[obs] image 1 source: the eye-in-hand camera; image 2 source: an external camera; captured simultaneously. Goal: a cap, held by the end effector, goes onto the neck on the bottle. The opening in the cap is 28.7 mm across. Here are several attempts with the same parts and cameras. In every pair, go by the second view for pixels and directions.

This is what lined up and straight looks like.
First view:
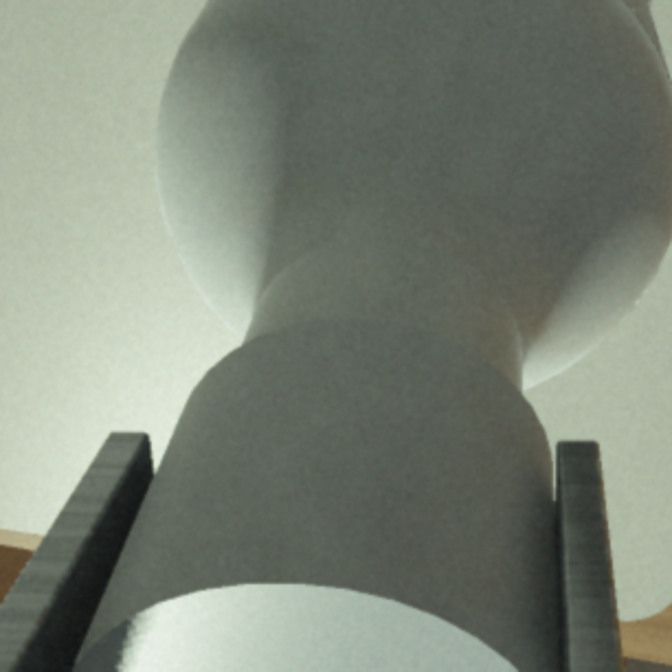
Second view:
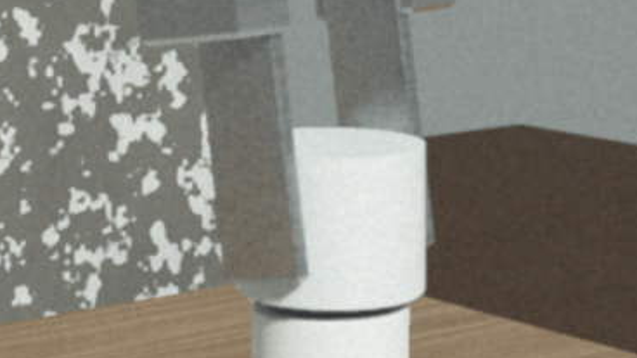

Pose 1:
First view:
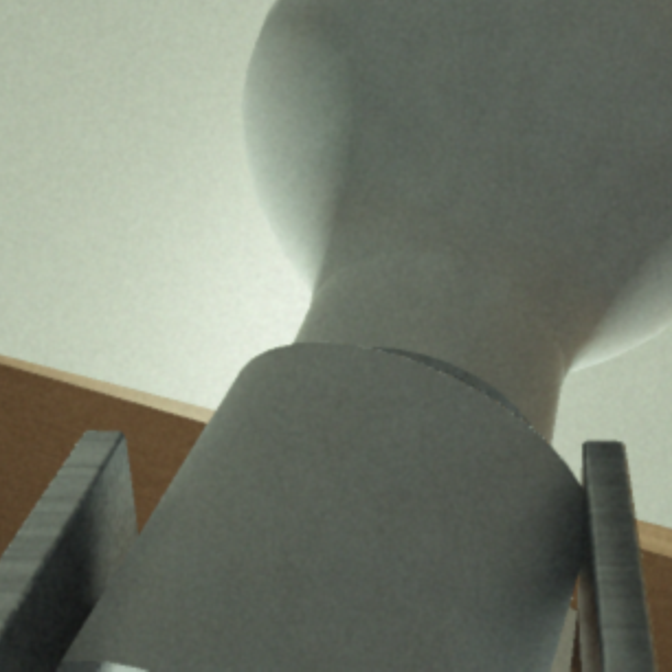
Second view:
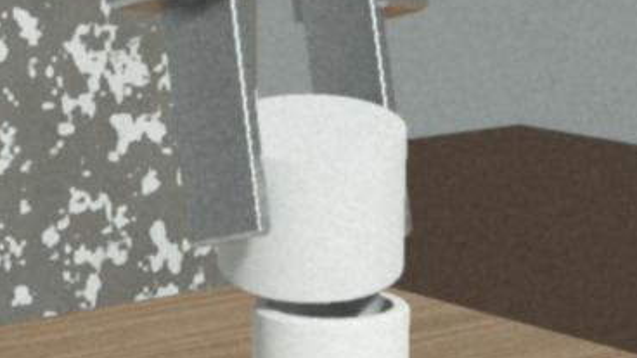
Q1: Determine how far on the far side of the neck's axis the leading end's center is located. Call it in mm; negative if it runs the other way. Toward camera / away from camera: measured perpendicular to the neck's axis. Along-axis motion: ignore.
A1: 6

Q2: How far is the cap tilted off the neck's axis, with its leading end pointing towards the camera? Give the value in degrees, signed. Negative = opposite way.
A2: -12
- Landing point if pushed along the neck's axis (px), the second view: (309, 295)
